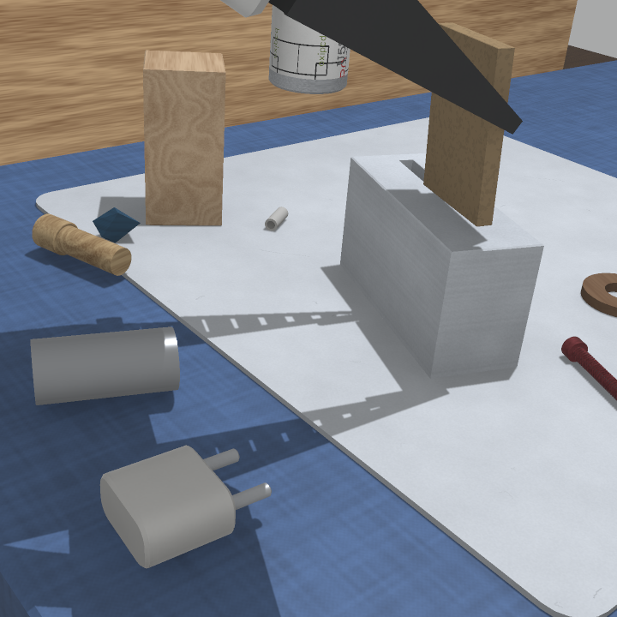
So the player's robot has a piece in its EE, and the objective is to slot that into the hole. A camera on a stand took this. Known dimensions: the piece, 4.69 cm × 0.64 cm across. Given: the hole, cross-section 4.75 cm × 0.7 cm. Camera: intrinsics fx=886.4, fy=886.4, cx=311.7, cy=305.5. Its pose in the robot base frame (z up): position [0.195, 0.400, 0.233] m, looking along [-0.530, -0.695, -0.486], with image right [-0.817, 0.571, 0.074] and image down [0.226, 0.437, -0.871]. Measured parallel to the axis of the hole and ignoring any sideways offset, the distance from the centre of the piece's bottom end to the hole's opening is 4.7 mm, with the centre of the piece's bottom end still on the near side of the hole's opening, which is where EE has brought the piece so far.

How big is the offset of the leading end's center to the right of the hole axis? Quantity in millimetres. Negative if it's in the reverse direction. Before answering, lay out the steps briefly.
Leading end at (455, 204), hole at (428, 178)
Gap along the axis ≈ 4.7 mm
Pushed straight in, it lands at (454, 215)
Its miss has a component of 30.9 px right
Scale that way ≈ 2.43 px/mm
Offset = 30.9 / 2.43 = 12.7 mm
Answer: 12.7
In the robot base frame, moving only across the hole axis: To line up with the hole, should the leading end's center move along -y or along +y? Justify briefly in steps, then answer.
Move right ≈ -12.7 mm, along [-0.70, 0.71, 0.00]
Move to the far side ≈ 37.0 mm, along [-0.71, -0.70, 0.00]
y: -12.7 × 0.71 + 37.0 × -0.7 = -34.9 mm
Answer: -y
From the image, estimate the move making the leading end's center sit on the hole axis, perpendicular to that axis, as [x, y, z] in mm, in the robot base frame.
[-17.4, -35.0, 0.0]
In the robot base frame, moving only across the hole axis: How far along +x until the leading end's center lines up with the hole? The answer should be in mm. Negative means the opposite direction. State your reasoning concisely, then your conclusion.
Move right ≈ -12.7 mm, along [-0.70, 0.71, 0.00]
Move to the far side ≈ 37.0 mm, along [-0.71, -0.70, 0.00]
x: -12.7 × -0.7 + 37.0 × -0.71 = -17.4 mm
Answer: -17.4
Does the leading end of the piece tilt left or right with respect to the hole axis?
right
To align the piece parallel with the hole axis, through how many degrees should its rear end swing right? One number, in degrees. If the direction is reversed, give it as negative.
3
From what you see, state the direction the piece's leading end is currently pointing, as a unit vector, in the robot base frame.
[-0.02, 0.05, -1.00]
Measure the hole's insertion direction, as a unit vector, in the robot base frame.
[0.00, 0.00, -1.00]
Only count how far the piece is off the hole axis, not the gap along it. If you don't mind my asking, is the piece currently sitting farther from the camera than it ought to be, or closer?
closer
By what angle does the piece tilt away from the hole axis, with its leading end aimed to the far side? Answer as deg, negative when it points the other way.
-1
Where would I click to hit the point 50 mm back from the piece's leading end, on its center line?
(469, 76)
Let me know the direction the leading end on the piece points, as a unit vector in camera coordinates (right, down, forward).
[-0.03, 0.89, 0.46]
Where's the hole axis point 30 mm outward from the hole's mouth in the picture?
(438, 111)
